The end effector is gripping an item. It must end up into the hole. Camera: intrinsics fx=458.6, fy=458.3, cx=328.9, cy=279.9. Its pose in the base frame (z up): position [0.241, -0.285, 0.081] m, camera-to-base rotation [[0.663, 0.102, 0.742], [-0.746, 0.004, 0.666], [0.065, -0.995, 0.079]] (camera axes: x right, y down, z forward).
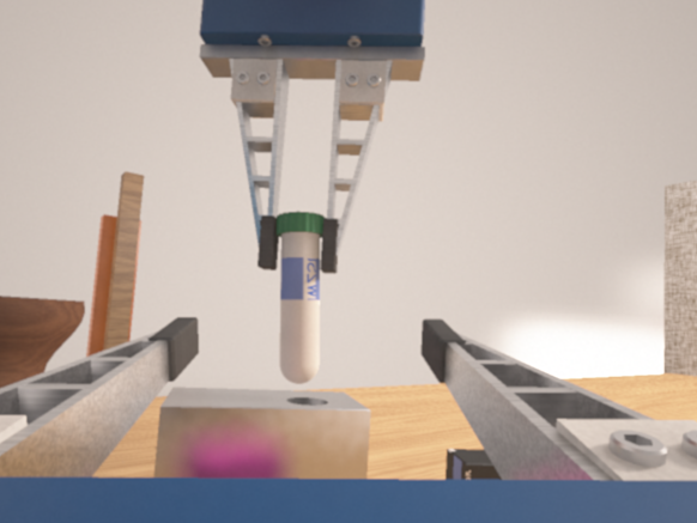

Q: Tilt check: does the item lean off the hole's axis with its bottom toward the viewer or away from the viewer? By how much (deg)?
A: 0°
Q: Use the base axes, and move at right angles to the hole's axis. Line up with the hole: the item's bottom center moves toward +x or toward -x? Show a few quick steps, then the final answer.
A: Move to the right ≈ 3.5 mm, along [0.70, -0.72, 0.00]
Move away from the viewer ≈ -0.1 mm, along [0.72, 0.70, 0.00]
x: 3.5 × 0.7 + -0.1 × 0.72 = 2.4 mm
Answer: +x
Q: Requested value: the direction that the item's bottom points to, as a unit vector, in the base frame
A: [0.04, -0.05, -1.00]
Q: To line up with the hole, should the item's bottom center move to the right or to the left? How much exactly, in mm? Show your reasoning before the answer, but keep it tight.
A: Bottom at (299, 383), hole at (307, 401)
Gap along the axis ≈ 6.4 mm
Pushed straight in, it lands at (297, 400)
Its miss has a component of 9.3 px to the left
Scale that way ≈ 2.66 px/mm
Offset = 9.3 / 2.66 = 3.5 mm
Answer: Right, 3.5 mm
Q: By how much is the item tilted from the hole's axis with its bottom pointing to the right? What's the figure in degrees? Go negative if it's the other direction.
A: 3
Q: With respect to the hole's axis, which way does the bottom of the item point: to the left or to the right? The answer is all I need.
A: Right
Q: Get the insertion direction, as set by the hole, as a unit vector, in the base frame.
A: [0.00, 0.00, -1.00]
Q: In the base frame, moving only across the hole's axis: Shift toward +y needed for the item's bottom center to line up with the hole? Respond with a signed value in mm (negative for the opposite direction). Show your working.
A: Move to the right ≈ 3.5 mm, along [0.70, -0.72, 0.00]
Move away from the viewer ≈ -0.1 mm, along [0.72, 0.70, 0.00]
y: 3.5 × -0.72 + -0.1 × 0.7 = -2.6 mm
Answer: -2.6
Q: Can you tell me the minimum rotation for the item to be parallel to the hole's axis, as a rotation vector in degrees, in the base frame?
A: [3, 2, 0]
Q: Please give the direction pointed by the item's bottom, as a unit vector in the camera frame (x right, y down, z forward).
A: [-0.01, 1.00, -0.08]
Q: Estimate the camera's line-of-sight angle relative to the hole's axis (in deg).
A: 80°
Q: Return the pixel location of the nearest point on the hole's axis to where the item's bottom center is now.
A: (308, 384)
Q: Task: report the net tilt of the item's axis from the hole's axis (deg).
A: 3°
